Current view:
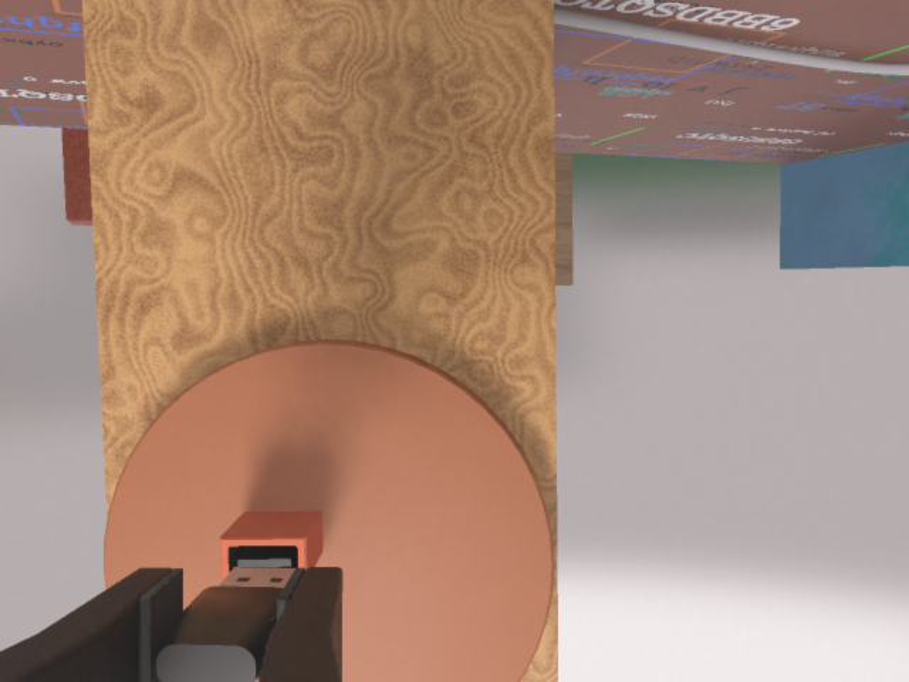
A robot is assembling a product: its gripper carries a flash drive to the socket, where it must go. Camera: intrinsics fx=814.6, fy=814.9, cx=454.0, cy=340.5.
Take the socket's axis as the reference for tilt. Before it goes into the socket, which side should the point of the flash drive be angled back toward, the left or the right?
It should be angled back toward the left.
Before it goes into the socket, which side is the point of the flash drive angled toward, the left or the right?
It's angled toward the right.
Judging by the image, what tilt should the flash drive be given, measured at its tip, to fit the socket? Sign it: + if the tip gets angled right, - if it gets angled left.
-1.8°
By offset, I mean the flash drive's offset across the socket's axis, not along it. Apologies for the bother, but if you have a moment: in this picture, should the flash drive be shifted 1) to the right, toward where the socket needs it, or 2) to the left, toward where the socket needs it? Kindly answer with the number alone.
2
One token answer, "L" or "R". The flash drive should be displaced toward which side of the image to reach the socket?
L
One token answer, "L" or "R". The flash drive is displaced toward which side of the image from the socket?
R
